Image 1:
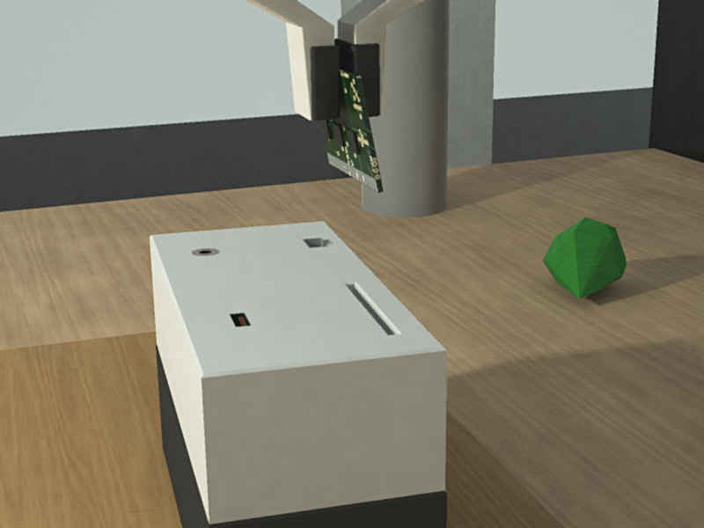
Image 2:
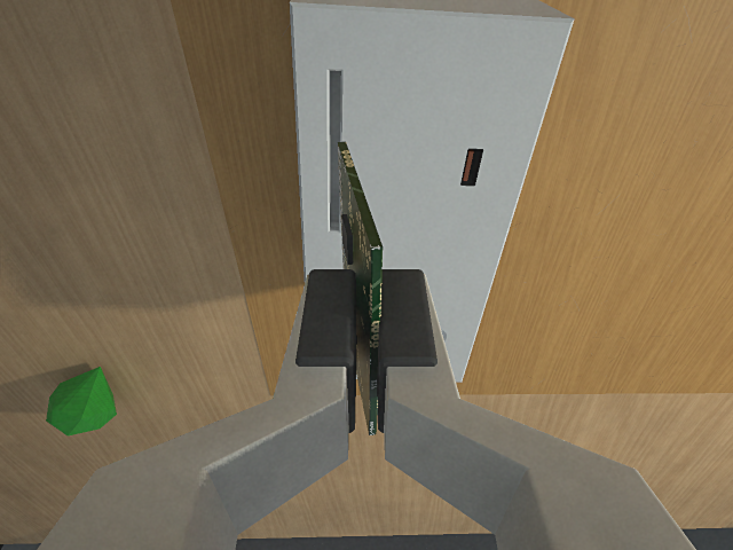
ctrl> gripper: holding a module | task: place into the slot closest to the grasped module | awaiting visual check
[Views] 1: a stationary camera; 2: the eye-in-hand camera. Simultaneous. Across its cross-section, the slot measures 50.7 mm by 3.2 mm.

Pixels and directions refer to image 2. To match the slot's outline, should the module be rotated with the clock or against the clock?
with

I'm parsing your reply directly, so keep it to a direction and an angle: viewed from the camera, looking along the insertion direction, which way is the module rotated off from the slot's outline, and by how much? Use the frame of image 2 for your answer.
counterclockwise 3°

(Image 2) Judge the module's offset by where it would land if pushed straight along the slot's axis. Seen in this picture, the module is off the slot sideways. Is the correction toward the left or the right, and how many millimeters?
Toward the left, 4.8 mm

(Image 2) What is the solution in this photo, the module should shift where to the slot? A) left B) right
A

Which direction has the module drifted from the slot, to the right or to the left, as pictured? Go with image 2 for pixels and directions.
It has drifted to the right.

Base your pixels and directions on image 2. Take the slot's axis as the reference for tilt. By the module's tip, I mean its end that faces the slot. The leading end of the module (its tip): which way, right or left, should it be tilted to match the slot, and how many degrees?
Right, 11°

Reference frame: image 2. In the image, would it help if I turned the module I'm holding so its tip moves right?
Yes
